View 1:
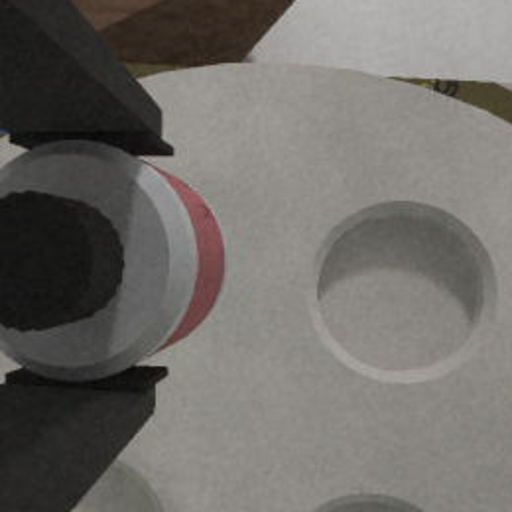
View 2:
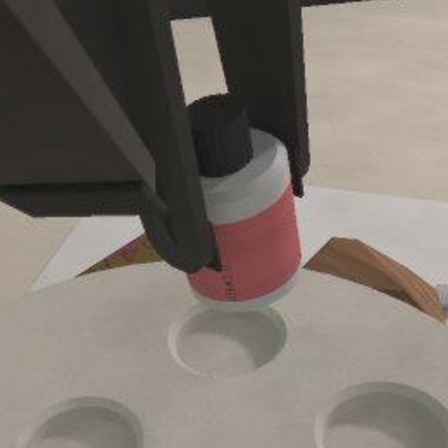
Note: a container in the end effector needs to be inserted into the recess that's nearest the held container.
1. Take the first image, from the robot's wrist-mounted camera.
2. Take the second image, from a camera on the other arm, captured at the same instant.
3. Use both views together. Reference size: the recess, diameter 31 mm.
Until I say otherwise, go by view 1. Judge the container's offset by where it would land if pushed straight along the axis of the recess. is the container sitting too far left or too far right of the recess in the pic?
too far right
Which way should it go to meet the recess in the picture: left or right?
Left
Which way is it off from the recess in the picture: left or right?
Right
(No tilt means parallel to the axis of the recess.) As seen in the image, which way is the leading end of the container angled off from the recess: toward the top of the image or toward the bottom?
top
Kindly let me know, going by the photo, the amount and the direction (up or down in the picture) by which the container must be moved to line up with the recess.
Up, 2.1 mm
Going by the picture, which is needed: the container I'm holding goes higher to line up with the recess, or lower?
higher
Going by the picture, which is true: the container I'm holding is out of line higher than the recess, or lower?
lower
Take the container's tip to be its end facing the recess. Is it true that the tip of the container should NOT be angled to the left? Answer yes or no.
no
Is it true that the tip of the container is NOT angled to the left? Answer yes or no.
yes
